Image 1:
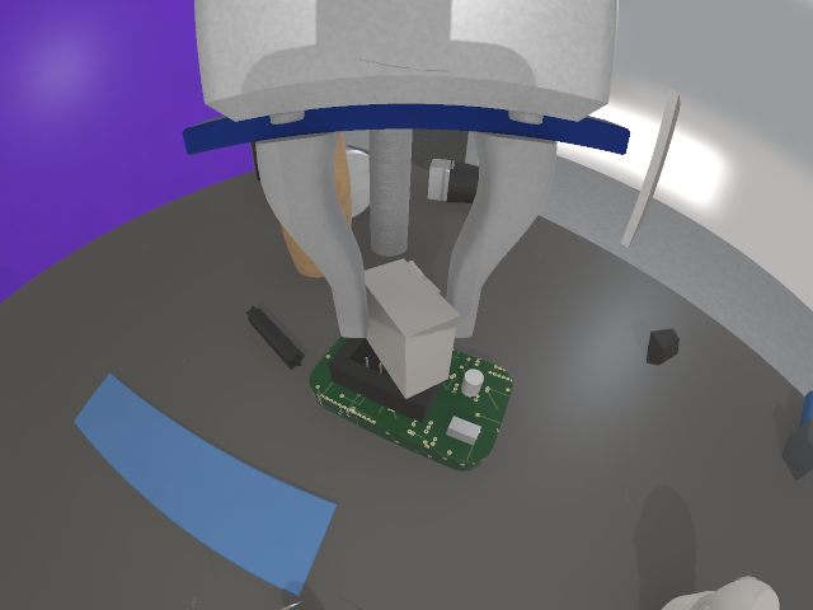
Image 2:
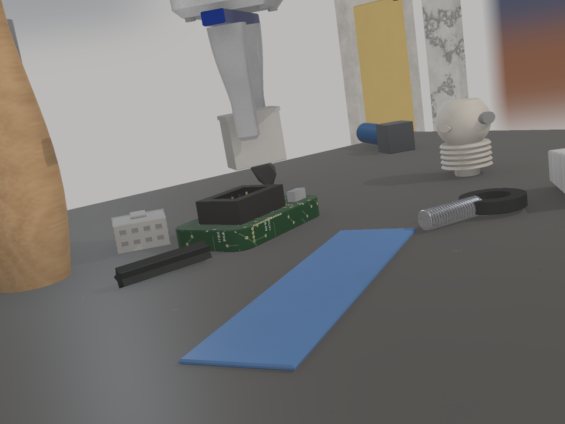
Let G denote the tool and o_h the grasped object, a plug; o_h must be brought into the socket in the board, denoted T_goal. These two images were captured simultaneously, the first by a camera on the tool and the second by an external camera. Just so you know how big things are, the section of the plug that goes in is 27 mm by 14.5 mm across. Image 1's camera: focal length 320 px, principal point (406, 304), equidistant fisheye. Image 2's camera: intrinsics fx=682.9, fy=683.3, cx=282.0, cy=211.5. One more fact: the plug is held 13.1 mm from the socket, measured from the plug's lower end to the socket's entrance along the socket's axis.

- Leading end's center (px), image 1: (404, 358)
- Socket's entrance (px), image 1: (391, 358)
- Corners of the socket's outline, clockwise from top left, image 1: (369, 332), (434, 358), (417, 388), (348, 358)
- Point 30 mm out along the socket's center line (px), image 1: (392, 296)
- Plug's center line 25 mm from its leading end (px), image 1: (404, 297)
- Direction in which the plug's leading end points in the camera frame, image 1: [0.00, 0.75, 0.66]
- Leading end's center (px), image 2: (257, 163)
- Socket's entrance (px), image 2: (240, 192)
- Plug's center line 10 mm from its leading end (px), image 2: (253, 144)
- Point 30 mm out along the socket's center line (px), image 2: (231, 134)
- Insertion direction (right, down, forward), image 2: [0.14, 0.97, 0.20]
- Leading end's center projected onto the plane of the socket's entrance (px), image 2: (261, 188)
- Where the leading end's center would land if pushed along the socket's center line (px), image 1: (403, 381)
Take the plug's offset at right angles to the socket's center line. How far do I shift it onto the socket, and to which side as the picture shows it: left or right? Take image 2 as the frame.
10.9 mm to the left
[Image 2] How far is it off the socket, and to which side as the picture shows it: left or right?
10.9 mm to the right
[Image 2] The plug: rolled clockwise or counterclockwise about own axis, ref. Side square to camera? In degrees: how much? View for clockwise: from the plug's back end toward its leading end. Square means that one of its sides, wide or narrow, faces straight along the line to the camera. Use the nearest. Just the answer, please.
Counterclockwise, 18°
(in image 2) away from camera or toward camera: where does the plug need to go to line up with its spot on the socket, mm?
toward camera, 2.3 mm
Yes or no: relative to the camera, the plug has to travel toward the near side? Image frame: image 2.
Yes
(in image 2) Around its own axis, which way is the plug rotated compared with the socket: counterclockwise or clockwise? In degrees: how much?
Clockwise, 35°
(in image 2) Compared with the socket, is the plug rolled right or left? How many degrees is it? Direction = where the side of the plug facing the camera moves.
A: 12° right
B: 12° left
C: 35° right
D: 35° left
D
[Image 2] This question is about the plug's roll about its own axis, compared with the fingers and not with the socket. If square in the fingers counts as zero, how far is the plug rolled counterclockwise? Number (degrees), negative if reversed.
+29
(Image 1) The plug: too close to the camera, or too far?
Too close
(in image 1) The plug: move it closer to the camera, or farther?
Farther
